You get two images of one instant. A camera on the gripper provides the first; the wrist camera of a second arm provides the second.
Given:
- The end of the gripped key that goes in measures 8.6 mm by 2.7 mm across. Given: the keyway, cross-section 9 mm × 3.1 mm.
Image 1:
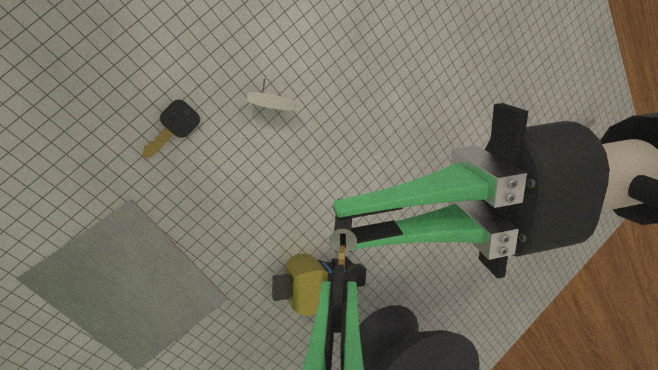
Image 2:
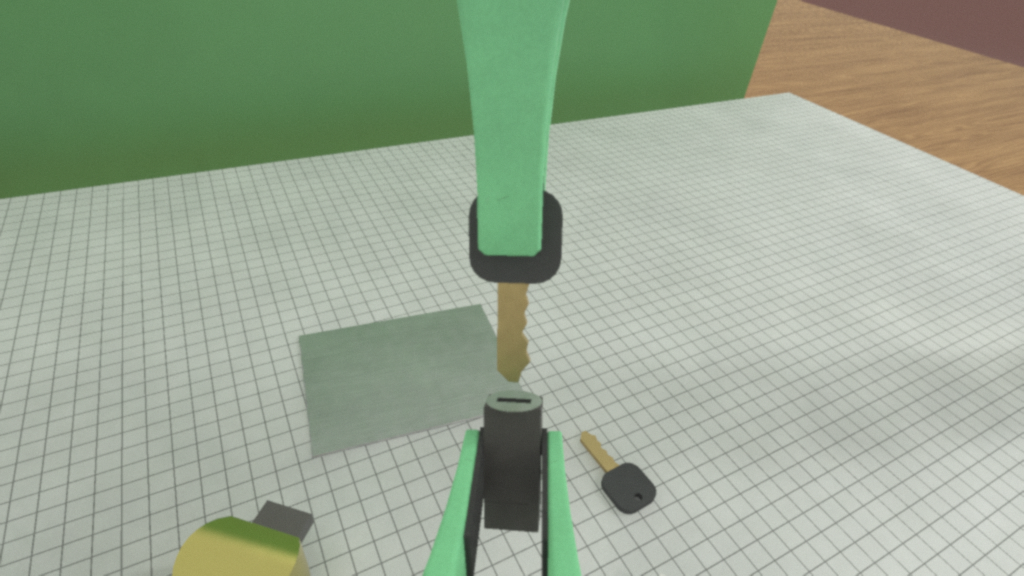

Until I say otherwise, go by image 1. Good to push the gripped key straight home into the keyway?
Yes. It's lined up and straight, so push it straight in.

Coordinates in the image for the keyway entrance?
[342, 240]

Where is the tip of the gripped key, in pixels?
[342, 246]

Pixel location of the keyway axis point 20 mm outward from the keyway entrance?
[341, 264]

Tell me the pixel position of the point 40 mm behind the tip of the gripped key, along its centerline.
[339, 302]

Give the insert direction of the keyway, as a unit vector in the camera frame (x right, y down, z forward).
[0.07, -0.42, 0.90]

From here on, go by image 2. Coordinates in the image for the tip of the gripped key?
[514, 380]

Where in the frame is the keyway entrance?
[514, 400]

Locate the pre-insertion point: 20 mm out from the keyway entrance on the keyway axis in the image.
[514, 326]

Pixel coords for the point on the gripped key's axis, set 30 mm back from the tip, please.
[515, 265]

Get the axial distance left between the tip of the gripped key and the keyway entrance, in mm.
6 mm

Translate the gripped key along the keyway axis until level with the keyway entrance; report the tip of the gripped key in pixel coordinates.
[513, 400]

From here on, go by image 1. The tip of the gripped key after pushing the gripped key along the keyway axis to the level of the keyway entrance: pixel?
[342, 240]
